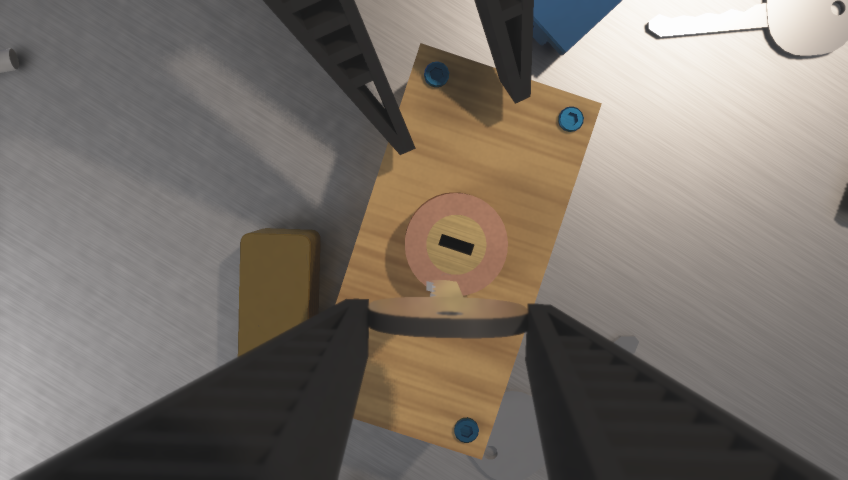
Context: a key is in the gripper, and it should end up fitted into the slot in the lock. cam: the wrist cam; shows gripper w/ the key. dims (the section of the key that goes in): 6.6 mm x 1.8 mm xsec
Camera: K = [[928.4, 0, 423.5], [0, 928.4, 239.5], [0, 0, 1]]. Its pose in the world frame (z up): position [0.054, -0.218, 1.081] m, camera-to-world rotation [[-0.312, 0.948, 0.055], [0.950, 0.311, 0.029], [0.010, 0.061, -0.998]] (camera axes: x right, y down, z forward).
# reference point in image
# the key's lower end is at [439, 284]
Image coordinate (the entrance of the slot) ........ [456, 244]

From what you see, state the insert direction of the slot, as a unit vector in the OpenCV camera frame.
[-0.01, -0.06, 1.00]

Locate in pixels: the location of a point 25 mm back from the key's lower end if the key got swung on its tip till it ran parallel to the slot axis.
[443, 299]

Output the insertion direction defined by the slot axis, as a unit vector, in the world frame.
[0.00, 0.00, -1.00]

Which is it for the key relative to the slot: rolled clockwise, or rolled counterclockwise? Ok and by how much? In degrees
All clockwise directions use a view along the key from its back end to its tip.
counterclockwise, 17 deg

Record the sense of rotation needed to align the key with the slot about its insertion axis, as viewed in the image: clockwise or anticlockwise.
clockwise

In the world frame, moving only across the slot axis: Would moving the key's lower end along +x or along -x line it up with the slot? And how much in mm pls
-x, 8.3 mm

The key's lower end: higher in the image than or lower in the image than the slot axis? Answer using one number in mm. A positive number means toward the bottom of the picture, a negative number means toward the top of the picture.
7.6

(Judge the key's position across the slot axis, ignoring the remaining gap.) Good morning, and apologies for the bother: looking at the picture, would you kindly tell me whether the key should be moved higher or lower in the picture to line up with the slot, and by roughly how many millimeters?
Higher, by 7.6 mm

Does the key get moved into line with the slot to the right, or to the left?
right

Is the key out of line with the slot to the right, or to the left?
left

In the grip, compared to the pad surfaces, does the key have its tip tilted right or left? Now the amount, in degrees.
left, 2 deg

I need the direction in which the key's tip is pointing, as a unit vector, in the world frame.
[0.00, 0.00, -1.00]
